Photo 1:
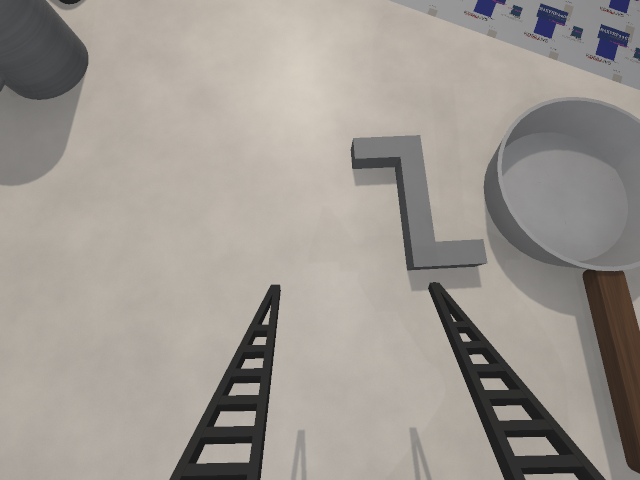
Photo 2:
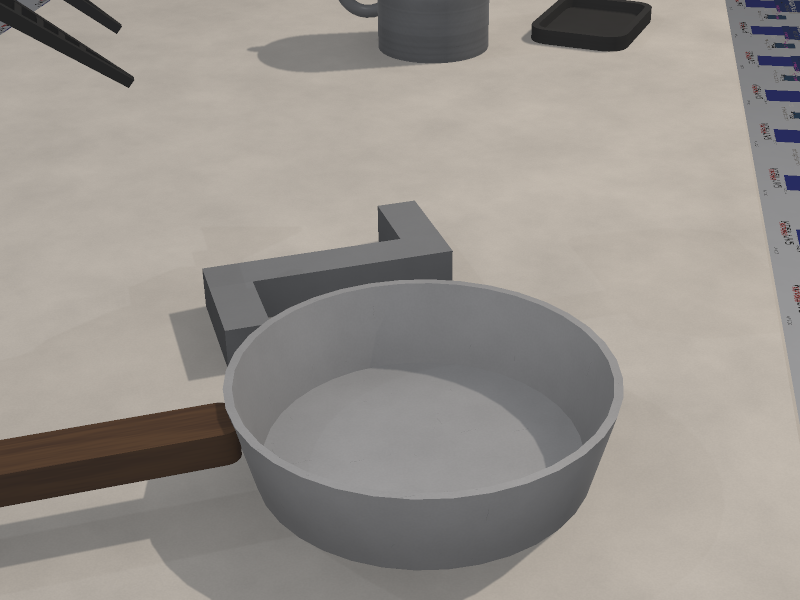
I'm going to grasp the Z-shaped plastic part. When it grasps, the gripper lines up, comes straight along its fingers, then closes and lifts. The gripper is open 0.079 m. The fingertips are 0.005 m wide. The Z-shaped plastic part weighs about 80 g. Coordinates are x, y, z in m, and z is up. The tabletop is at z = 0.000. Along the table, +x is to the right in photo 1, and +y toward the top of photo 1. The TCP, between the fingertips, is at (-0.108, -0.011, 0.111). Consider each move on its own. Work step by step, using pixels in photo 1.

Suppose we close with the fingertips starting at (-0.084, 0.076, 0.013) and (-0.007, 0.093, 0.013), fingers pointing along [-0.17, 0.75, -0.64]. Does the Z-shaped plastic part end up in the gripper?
Open fingertips: (364, 197) and (448, 180)
Their height above the table: 0.013 m
Way in: clear.
The fingers overlap it by 0.016 m from their tips.
Width at the pads: 0.022 m
Once gripped, the pads press on it about 10° from head-on.
Weight: about 80 g
Center of mass: (413, 201)
The pads can hold that.
Answer: Yes

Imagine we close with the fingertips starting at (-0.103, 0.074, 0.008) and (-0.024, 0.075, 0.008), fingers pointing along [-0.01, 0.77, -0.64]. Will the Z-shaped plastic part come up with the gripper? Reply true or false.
Open fingertips: (344, 201) and (430, 200)
Their height above the table: 0.008 m
Way in: clear.
The fingers overlap it by 0.023 m from their tips.
Width at the pads: 0.020 m
Once gripped, the pads press on it head-on.
Weight: about 80 g
Center of mass: (413, 201)
The pads can hold that.
Answer: true

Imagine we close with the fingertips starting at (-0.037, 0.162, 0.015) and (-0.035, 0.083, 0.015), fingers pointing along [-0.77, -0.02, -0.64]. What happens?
Open fingertips: (411, 112) and (420, 189)
Their height above the table: 0.015 m
Way in: a finger hits the Z-shaped plastic part at (427, 192).
Answer: A finger hits the Z-shaped plastic part on the way in.

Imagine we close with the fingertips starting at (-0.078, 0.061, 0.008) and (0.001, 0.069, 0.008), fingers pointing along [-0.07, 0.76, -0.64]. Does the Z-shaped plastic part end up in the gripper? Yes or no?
Open fingertips: (371, 215) and (457, 207)
Their height above the table: 0.008 m
Way in: clear.
The fingers overlap it by 0.024 m from their tips.
Width at the pads: 0.020 m
Once gripped, the pads press on it head-on.
Weight: about 80 g
Center of mass: (413, 201)
The pads can hold that.
Answer: Yes

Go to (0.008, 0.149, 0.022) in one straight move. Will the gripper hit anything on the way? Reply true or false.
Path of the gripper's tip: (354, 286) to (463, 120)
Height above the table: 0.111 m to 0.022 m
After 0.174 m, a finger hits the pan at (501, 144).
Answer: true
